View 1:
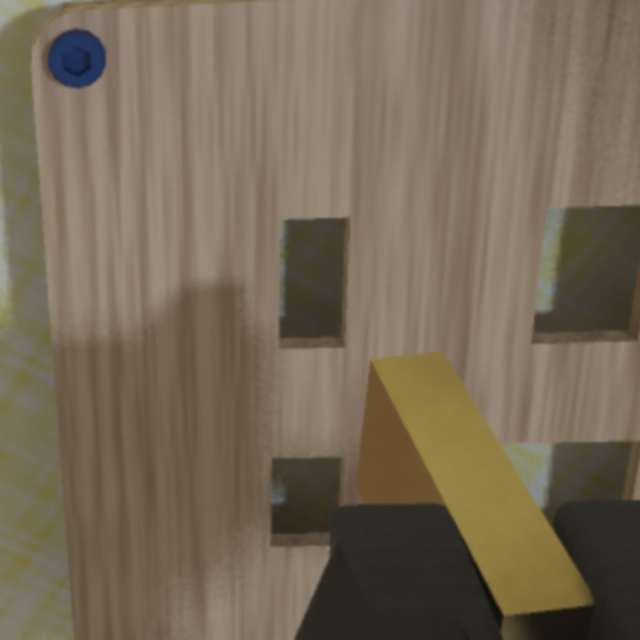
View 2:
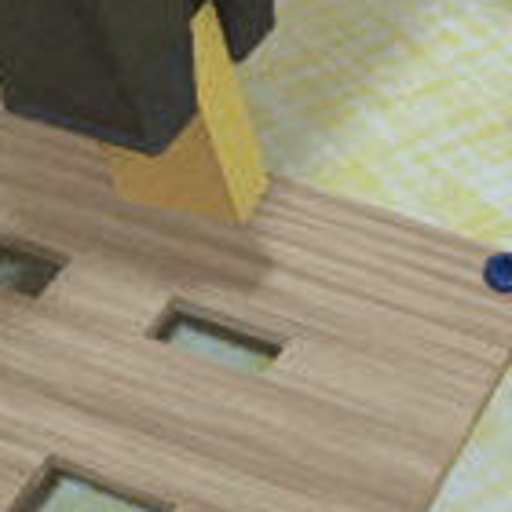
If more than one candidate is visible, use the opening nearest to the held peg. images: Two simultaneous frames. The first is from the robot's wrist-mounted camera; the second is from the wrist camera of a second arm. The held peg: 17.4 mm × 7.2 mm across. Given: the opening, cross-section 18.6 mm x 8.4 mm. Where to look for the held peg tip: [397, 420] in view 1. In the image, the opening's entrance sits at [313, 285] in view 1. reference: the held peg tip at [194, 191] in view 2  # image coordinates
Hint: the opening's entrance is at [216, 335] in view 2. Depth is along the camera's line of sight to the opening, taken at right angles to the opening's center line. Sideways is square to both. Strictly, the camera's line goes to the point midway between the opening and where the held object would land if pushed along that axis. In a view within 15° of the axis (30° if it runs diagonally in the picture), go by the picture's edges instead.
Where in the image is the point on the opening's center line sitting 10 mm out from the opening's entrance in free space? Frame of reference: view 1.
[328, 326]
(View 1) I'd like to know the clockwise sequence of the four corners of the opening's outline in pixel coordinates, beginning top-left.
[280, 219], [350, 217], [344, 347], [278, 349]
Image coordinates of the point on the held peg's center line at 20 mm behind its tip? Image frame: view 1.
[483, 587]
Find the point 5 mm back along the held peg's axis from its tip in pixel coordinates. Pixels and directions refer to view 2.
[183, 162]
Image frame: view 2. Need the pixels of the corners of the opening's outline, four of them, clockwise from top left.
[173, 295], [291, 337], [262, 378], [142, 334]
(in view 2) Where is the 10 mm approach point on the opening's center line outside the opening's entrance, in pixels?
[212, 283]
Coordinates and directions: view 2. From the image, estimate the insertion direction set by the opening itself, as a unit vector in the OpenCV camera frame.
[0.00, 0.64, 0.77]
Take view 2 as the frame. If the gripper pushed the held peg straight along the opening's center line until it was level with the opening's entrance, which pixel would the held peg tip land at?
[208, 353]
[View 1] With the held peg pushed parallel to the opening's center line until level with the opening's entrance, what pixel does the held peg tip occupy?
[341, 280]
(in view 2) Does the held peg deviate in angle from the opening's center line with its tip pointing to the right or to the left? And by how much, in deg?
right, 11°
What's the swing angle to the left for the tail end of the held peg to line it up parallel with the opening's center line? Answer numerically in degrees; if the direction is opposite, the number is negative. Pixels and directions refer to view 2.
-11
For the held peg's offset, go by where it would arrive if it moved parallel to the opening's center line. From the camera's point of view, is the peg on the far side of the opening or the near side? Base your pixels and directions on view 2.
The near side
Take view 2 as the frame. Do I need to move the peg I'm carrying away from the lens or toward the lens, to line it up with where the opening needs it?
I need to move it away from the lens.
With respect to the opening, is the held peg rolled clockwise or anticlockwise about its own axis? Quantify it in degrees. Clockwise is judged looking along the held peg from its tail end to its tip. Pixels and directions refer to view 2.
0°
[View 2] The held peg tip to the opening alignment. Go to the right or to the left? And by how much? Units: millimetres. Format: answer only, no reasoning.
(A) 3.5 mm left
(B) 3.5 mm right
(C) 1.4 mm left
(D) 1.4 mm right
D
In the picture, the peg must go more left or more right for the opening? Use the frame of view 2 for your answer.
More right
